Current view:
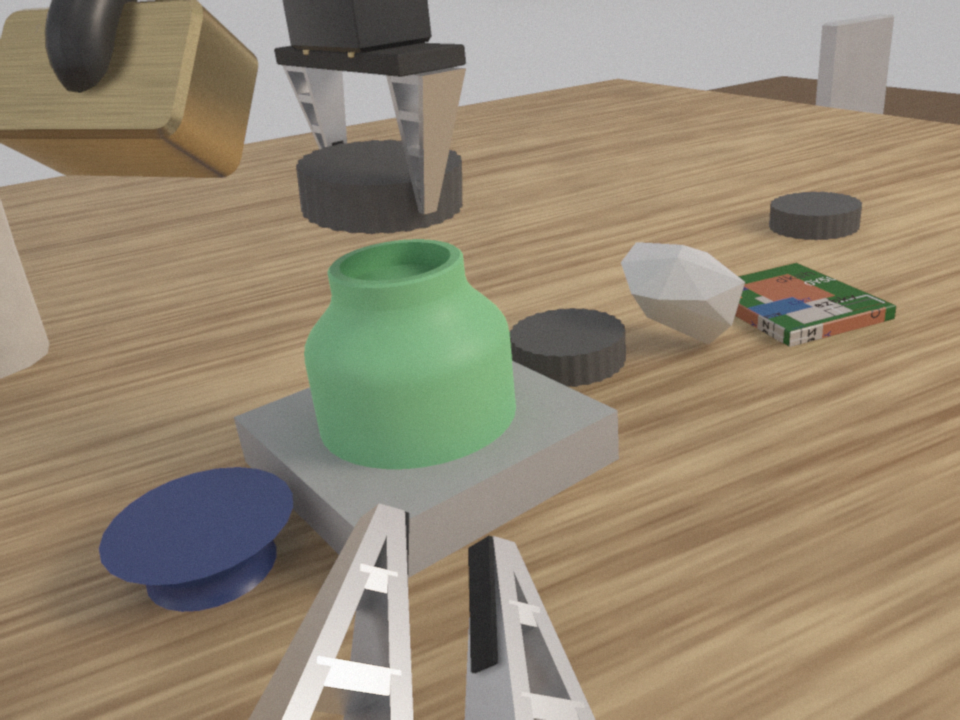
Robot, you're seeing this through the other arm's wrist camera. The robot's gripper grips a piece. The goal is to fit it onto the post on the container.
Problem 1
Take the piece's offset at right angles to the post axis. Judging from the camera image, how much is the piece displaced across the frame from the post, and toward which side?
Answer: 2 mm toward the left
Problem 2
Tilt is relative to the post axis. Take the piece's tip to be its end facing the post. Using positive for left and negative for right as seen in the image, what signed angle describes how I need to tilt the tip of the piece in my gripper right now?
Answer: -5°
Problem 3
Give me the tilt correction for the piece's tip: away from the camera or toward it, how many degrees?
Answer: Toward the camera, 4°
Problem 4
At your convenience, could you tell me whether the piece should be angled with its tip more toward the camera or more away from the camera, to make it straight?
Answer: Toward
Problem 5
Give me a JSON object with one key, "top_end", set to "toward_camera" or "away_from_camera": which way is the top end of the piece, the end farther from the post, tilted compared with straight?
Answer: {"top_end": "toward_camera"}
